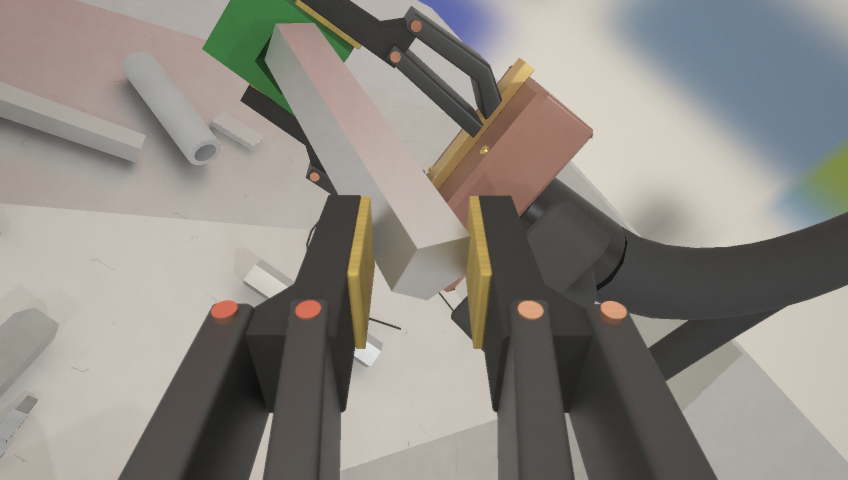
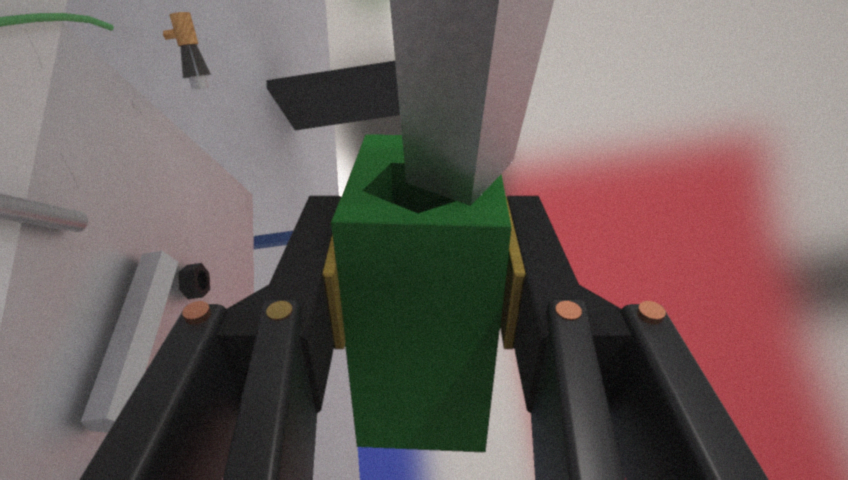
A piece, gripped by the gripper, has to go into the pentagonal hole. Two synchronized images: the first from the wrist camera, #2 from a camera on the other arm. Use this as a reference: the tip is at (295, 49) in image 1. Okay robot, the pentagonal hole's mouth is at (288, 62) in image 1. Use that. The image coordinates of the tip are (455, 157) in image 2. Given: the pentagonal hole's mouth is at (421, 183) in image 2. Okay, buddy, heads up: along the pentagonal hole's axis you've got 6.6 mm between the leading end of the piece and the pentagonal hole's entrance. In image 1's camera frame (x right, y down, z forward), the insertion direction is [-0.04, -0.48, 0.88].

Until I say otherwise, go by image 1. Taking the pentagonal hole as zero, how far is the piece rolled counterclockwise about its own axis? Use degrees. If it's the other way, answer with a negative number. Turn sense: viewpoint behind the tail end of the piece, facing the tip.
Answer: 15

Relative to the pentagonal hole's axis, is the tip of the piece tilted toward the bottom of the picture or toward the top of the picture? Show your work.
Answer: Tip at (295, 49)
50 mm back along its center line: (339, 118)
If it were straight, that would be at (265, 72)
The difference has a component of 52.2 px toward the bottom of the picture
At about 3.18 px/mm, that's 52.2 / 3.18 = 16.4 mm
Its tail end leans asin(16.4 / 50) = 19° that way, so its tip points toward the top of the picture
=> Up

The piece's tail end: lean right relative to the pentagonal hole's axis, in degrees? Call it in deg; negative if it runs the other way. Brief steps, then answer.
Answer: Tip at (295, 49)
50 mm back along its center line: (339, 118)
If it were straight, that would be at (265, 72)
The difference has a component of 64.8 px right
At about 3.14 px/mm, that's 64.8 / 3.14 = 20.6 mm
Its tail end leans asin(20.6 / 50) = 24° that way, so its tip points left
=> 24

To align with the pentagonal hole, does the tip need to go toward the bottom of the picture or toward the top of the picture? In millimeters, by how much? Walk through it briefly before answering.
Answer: Tip at (295, 49), pentagonal hole at (288, 62)
Gap along the axis ≈ 6.6 mm
Pushed straight in, it lands at (298, 46)
Its miss has a component of 16.0 px toward the top of the picture
Scale that way ≈ 2.61 px/mm
Offset = 16.0 / 2.61 = 6.1 mm
=> Down, 6.1 mm
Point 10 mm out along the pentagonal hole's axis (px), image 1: (283, 67)
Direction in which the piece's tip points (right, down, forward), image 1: [-0.45, -0.69, 0.57]
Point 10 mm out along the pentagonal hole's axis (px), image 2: (421, 142)
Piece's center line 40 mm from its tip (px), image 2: (466, 4)
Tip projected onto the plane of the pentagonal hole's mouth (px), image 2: (454, 183)
